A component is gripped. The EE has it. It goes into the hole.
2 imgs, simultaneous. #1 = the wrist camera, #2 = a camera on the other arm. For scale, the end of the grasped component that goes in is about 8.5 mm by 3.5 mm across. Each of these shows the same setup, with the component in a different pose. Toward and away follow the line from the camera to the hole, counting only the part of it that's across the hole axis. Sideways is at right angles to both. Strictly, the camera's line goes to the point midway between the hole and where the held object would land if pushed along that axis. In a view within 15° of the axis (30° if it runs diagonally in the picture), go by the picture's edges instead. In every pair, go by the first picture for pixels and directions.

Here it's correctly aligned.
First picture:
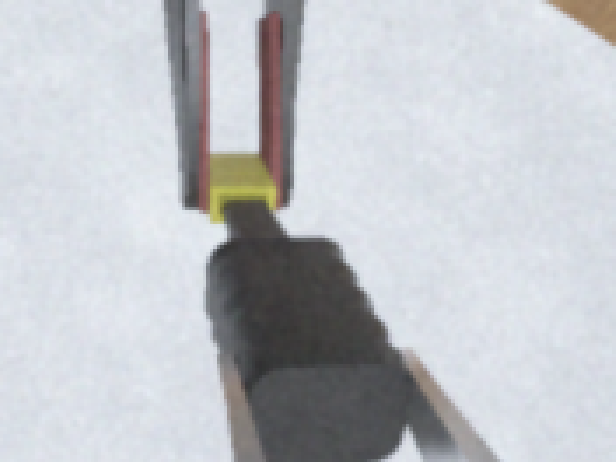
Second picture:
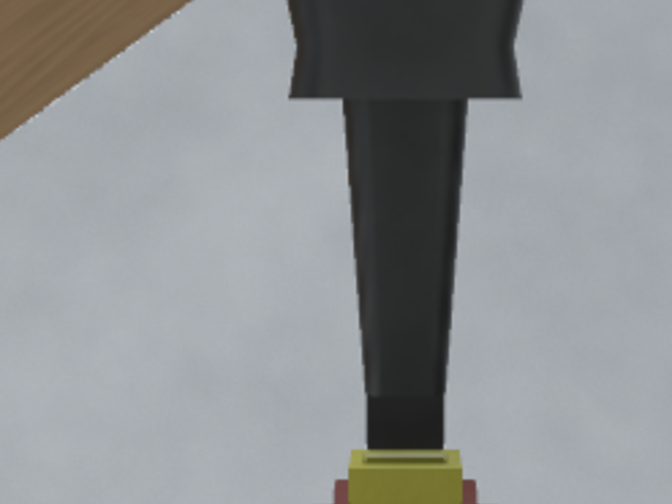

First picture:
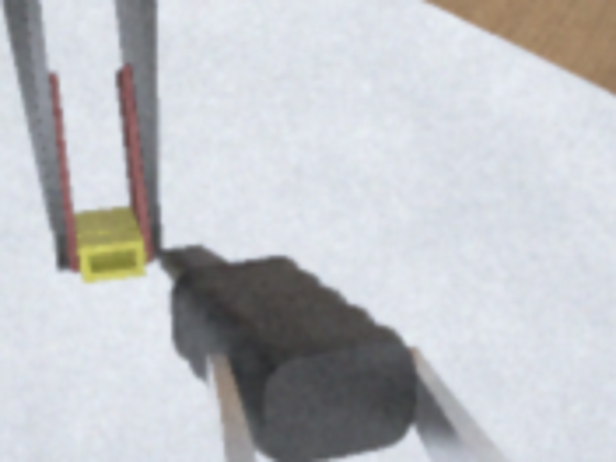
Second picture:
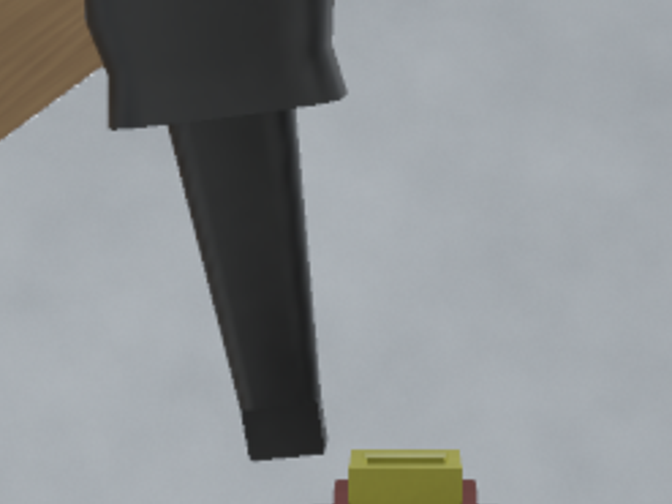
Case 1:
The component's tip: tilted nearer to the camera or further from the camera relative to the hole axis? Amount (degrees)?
further, 2.3 degrees

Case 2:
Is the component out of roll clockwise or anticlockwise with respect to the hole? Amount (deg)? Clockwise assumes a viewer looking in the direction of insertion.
clockwise, 1.8 degrees

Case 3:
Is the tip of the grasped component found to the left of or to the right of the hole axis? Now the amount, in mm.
right, 13 mm

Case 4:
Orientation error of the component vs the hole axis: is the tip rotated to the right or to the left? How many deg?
left, 7.6 degrees

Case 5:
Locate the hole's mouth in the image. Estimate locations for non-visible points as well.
[112, 262]

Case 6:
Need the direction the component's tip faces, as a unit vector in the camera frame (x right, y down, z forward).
[-0.19, -0.10, 0.98]

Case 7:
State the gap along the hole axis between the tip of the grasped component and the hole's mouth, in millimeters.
1 mm

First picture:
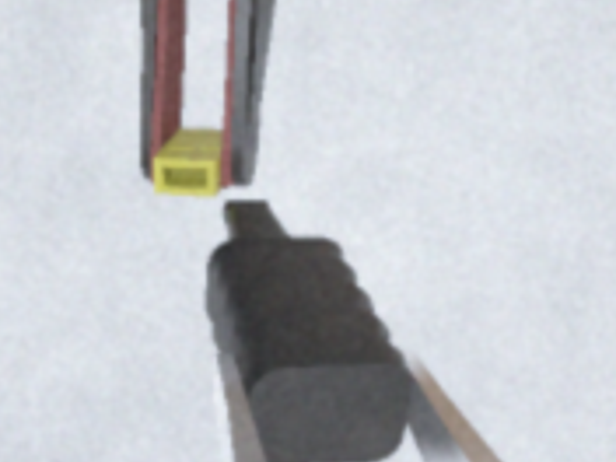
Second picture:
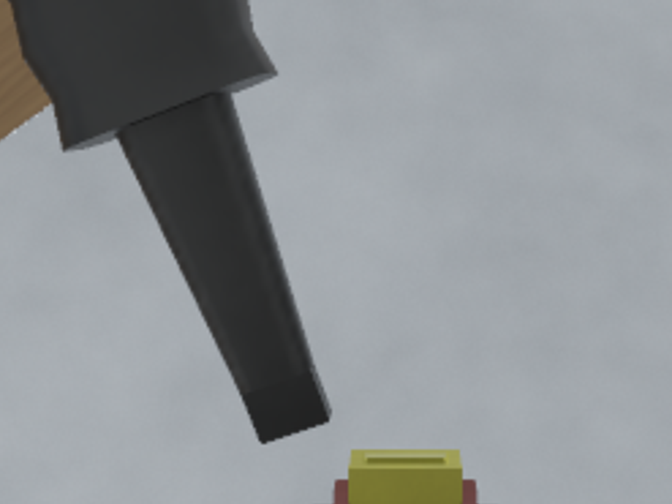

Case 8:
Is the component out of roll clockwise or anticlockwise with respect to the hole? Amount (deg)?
clockwise, 2.0 degrees

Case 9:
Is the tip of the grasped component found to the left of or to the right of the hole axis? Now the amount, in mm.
right, 13 mm

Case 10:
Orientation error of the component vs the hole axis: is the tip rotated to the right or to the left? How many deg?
left, 19.3 degrees

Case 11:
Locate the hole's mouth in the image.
[184, 178]

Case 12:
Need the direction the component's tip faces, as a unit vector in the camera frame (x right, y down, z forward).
[-0.01, -0.23, 0.97]

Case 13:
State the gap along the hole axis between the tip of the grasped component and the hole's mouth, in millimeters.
2 mm

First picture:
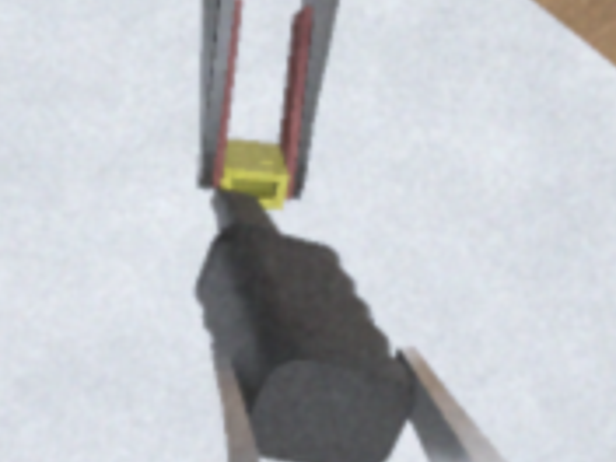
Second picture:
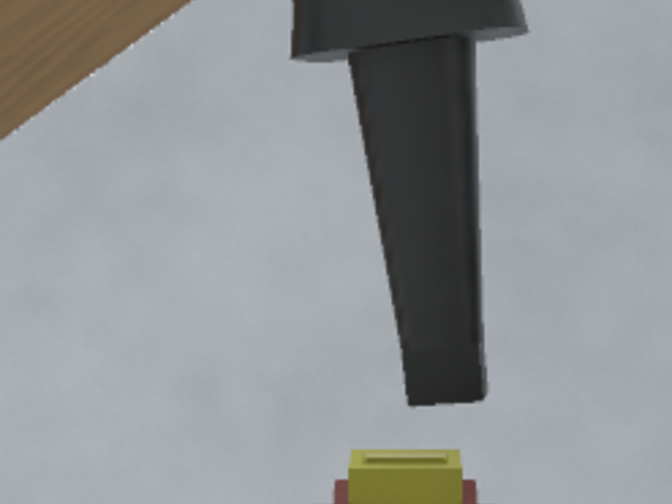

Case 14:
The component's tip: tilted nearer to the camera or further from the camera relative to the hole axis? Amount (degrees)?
nearer, 3.9 degrees

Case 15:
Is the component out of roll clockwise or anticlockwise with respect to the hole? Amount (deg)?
clockwise, 11.6 degrees

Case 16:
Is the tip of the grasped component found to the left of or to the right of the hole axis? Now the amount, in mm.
left, 4 mm

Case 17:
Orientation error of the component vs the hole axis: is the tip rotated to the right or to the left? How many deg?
left, 5.6 degrees

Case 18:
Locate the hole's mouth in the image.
[254, 189]

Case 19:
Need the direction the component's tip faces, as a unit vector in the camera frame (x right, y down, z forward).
[-0.04, -0.27, 0.96]

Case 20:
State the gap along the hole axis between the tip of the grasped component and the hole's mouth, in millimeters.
7 mm
